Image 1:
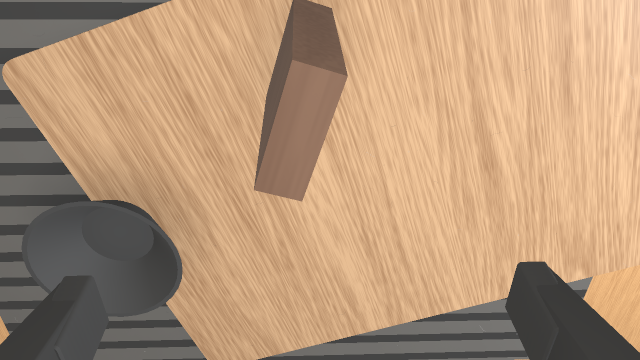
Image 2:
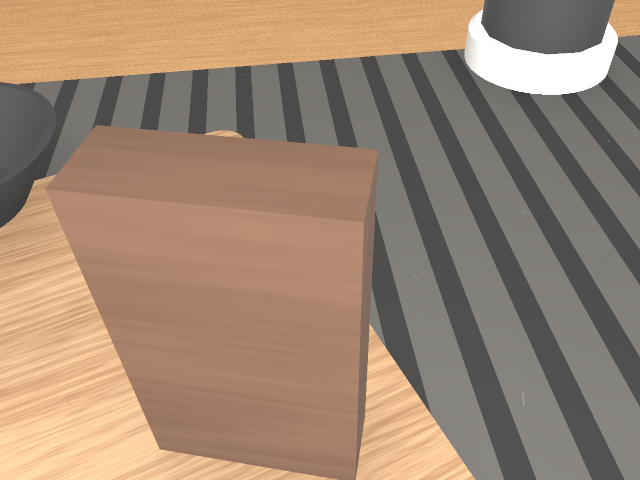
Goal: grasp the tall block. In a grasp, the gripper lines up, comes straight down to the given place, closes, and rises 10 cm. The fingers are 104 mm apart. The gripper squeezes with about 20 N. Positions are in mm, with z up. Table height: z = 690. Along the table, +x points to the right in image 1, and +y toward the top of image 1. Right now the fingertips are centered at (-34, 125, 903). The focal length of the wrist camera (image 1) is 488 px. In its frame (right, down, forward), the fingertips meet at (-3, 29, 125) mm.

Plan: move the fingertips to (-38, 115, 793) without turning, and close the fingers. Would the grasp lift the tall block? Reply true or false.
true
